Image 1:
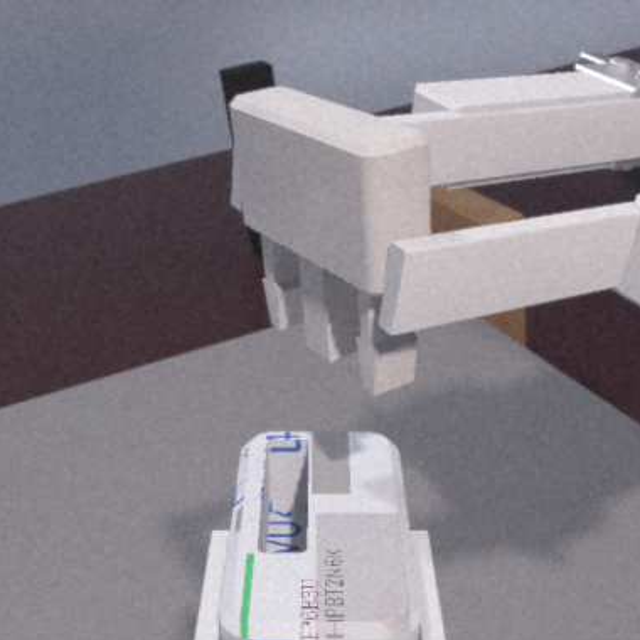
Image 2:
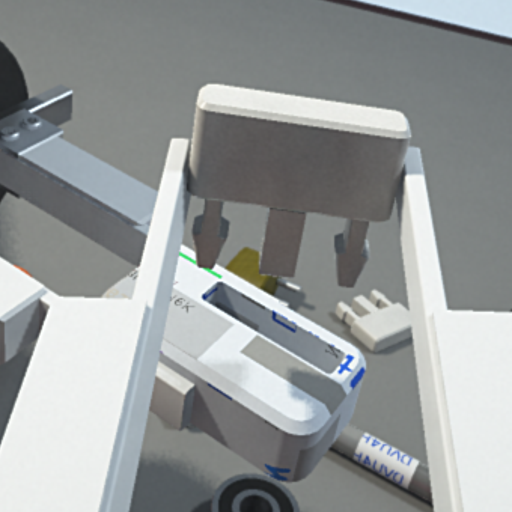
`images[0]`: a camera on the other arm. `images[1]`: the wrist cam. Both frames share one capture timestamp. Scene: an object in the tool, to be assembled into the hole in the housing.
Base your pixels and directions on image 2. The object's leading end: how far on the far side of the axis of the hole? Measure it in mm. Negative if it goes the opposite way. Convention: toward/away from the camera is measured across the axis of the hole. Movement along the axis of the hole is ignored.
-9.0
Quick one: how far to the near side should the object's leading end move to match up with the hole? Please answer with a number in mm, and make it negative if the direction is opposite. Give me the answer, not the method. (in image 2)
-9.0
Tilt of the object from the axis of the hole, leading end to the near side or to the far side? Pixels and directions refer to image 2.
Near side
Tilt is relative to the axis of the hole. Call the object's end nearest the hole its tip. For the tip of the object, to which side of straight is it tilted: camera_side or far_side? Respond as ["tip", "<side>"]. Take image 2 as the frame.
["tip", "camera_side"]
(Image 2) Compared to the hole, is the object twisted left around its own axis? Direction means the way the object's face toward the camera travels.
No
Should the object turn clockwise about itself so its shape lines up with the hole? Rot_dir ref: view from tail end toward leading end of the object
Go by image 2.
Yes
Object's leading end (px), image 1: (338, 349)
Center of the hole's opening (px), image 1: (285, 491)
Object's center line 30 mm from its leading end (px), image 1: (323, 156)
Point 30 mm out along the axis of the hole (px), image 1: (281, 326)
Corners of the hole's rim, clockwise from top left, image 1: (267, 439), (309, 439), (307, 553), (256, 553)
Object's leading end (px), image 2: (276, 266)
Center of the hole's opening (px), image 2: (272, 325)
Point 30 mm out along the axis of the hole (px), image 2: (292, 221)
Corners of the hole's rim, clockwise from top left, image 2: (198, 297), (219, 279), (348, 354), (330, 376)
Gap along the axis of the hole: 25.0 mm
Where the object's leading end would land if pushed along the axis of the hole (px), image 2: (259, 354)
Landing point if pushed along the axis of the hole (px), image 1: (336, 482)
